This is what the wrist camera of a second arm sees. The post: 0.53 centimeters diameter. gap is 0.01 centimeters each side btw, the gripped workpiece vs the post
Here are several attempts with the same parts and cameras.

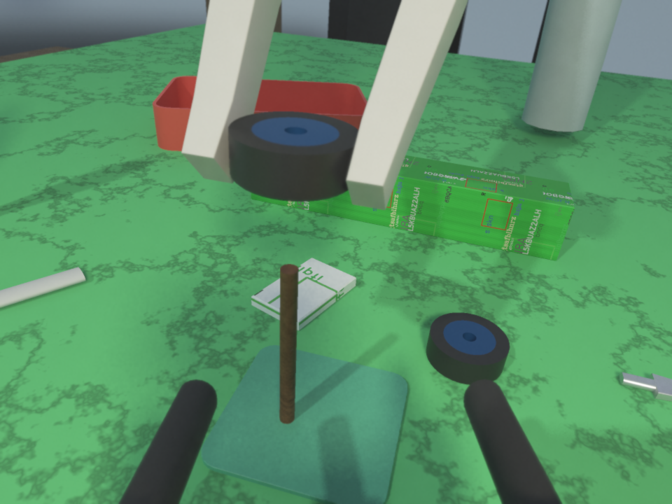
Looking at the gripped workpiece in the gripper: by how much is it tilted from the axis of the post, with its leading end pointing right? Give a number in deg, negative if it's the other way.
-1
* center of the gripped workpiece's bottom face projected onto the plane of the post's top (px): (292, 267)

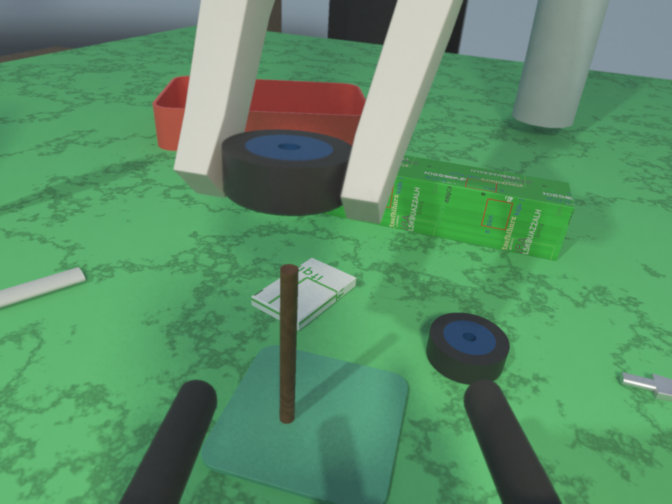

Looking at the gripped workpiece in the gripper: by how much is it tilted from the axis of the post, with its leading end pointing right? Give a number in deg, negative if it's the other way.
-1
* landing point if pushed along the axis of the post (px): (287, 272)

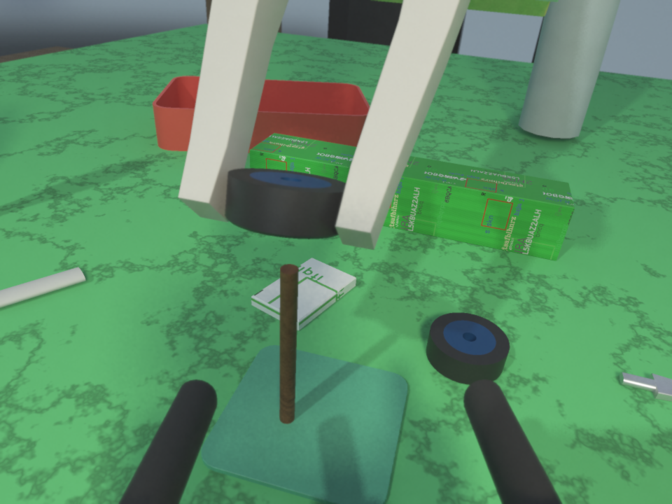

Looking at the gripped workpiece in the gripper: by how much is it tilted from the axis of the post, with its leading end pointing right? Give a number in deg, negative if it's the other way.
-5
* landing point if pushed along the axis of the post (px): (285, 269)

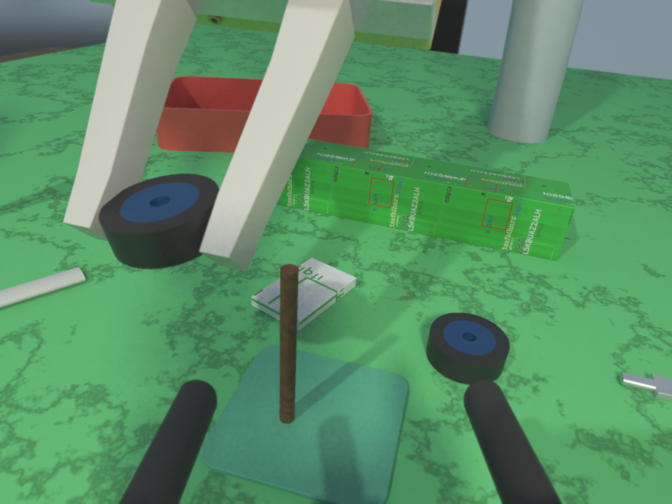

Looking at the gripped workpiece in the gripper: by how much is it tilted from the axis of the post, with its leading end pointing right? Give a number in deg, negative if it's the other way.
10
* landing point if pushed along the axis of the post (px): (174, 250)

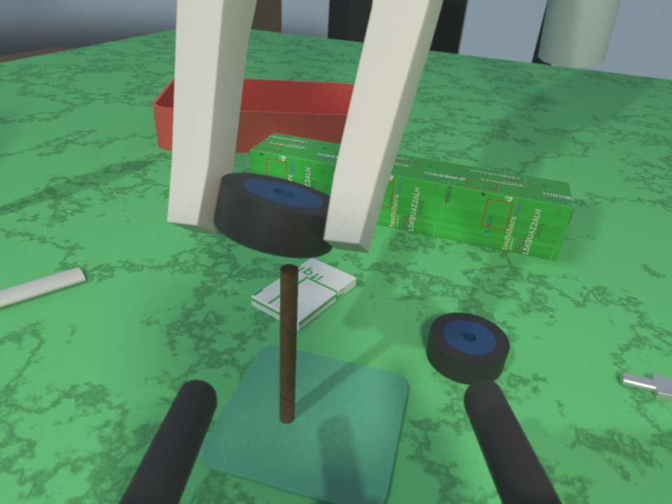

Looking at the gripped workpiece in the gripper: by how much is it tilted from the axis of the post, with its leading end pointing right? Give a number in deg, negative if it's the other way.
-13
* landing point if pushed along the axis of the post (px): (274, 272)

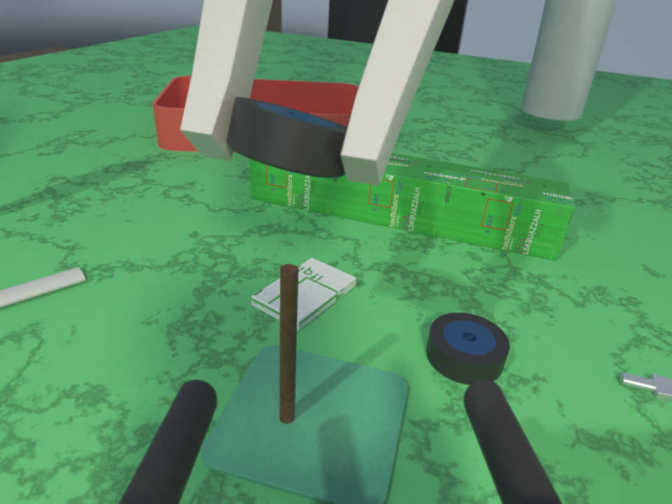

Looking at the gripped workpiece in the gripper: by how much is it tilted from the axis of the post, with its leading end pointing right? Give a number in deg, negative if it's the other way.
-13
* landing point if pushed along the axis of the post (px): (285, 255)

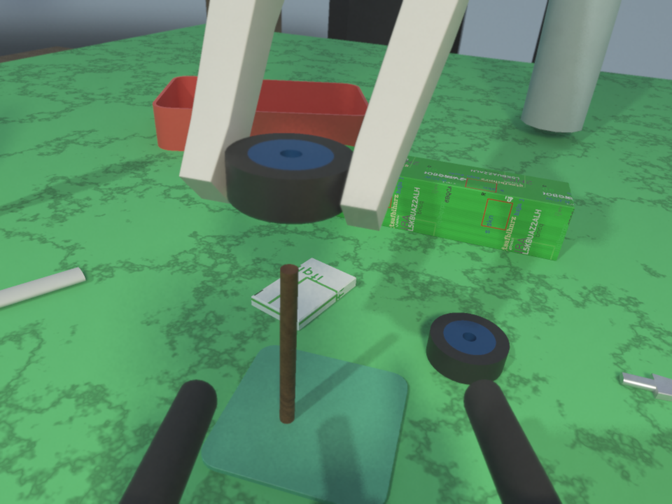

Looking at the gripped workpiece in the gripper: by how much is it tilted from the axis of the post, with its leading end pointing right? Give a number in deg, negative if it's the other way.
0
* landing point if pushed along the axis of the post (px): (289, 269)

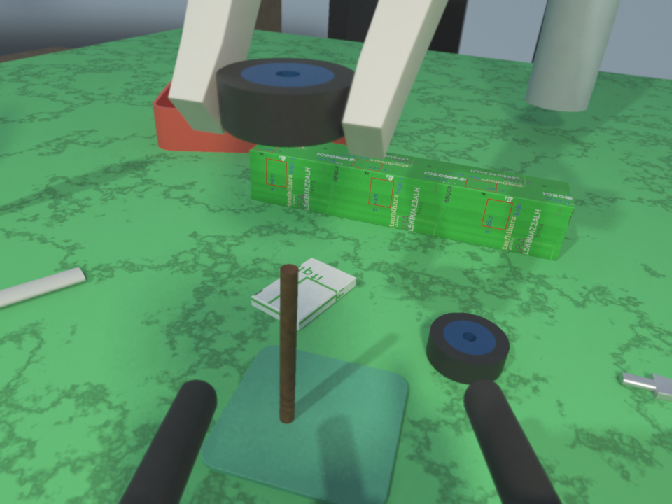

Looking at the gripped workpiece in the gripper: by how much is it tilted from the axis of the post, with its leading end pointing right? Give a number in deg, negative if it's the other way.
2
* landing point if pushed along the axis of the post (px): (287, 266)
